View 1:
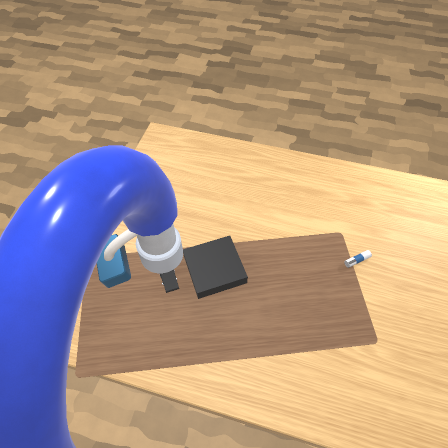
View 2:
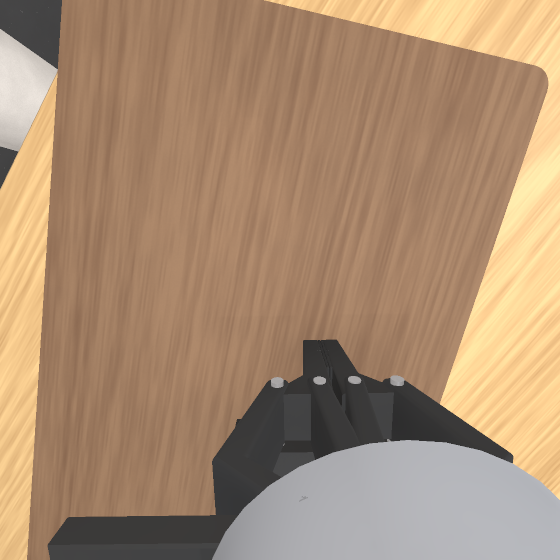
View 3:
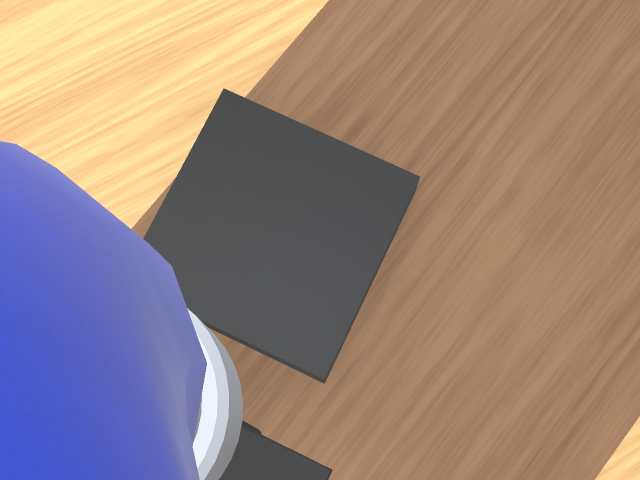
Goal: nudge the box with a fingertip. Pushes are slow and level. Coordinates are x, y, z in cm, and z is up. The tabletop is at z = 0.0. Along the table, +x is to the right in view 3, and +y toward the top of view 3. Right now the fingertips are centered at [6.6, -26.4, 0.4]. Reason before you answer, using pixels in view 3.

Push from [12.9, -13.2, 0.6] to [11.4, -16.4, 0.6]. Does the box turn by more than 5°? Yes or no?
Center of mass: [273, 235]
Path: [338, 112] to [303, 181]
The line of the push goes through the center of mass.
That leaves almost no lever to turn it.
Answer: No
